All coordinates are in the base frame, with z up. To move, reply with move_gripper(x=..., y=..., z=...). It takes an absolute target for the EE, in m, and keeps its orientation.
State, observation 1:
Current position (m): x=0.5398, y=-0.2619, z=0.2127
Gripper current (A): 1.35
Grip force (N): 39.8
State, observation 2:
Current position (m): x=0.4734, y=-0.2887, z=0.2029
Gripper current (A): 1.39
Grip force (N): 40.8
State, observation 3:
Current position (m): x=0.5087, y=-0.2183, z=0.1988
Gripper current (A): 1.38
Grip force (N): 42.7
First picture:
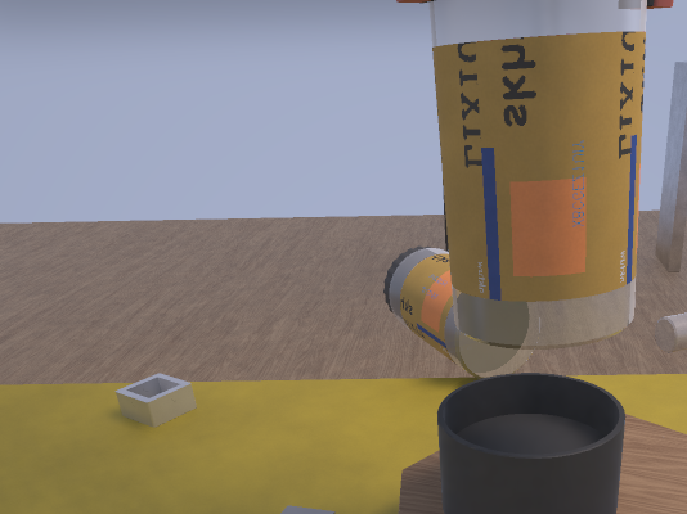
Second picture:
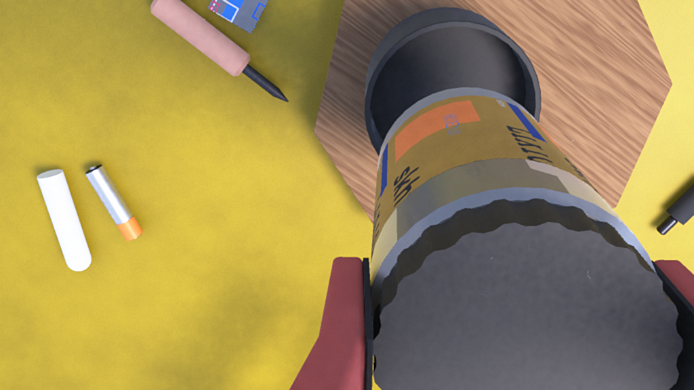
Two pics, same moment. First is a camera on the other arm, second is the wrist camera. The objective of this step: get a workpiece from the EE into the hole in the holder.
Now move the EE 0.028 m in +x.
move_gripper(x=0.5367, y=-0.2183, z=0.1988)

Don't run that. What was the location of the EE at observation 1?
x=0.5398, y=-0.2619, z=0.2127
